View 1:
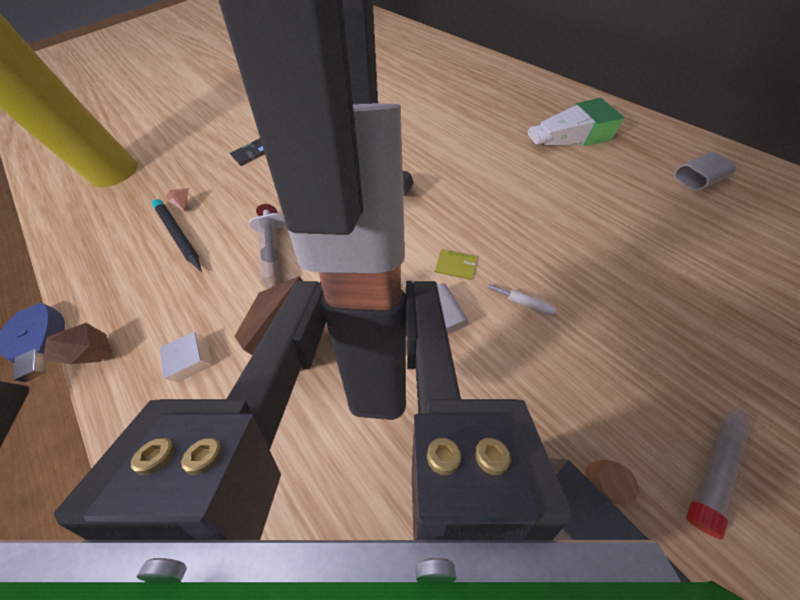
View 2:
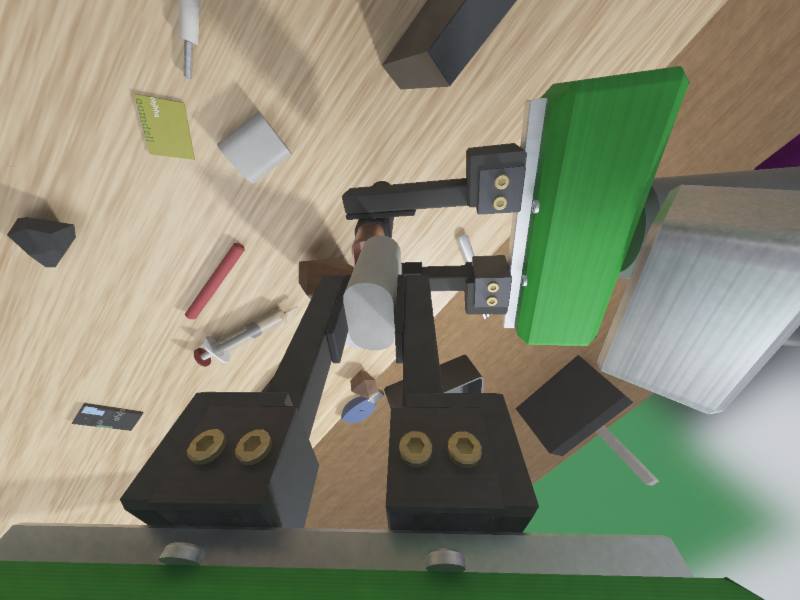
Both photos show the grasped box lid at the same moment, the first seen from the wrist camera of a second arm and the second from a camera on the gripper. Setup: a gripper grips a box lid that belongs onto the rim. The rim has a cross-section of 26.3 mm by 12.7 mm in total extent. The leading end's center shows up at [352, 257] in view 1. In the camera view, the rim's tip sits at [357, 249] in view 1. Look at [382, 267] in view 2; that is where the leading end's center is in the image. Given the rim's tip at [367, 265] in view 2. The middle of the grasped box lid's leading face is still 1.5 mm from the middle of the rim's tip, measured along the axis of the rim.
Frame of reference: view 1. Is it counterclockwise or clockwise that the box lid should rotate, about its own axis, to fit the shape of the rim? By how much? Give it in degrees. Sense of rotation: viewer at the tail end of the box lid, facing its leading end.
0°

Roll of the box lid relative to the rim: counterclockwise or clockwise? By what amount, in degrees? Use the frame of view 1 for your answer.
0°

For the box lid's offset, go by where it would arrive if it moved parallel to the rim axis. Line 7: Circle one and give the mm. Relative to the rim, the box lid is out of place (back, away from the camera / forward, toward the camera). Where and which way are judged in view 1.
Forward, toward the camera, 6.4 mm

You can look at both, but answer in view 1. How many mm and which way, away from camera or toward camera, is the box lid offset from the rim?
6.4 mm toward the camera.
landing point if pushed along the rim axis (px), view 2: [383, 265]
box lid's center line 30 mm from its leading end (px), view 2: [372, 310]
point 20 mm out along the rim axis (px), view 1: [348, 181]

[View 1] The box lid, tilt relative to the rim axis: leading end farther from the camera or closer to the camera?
closer
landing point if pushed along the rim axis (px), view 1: [352, 262]

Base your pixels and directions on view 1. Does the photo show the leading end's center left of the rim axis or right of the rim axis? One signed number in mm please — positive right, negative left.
-1.8

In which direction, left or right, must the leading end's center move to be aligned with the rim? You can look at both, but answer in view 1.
right
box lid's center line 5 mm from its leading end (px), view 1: [349, 241]
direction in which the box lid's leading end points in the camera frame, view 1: [0.04, 0.78, 0.62]
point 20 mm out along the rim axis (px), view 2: [361, 291]
